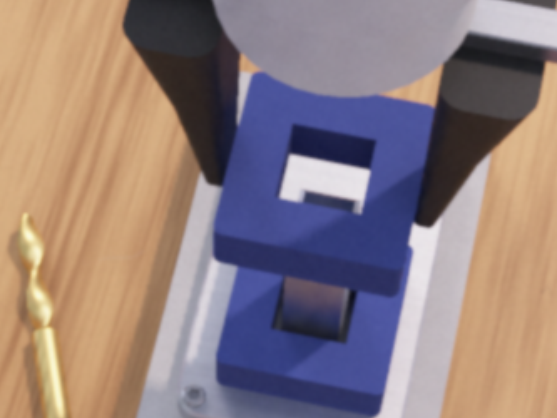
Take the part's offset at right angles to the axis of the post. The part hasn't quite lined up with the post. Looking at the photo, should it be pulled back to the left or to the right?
It should be pulled back to the right.
